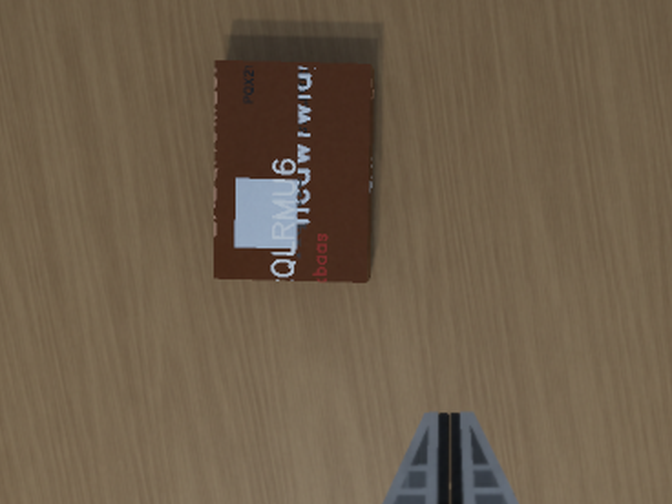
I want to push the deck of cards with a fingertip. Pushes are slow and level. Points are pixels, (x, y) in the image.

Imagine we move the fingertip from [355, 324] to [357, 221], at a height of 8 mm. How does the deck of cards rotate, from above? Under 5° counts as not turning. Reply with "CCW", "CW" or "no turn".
CCW
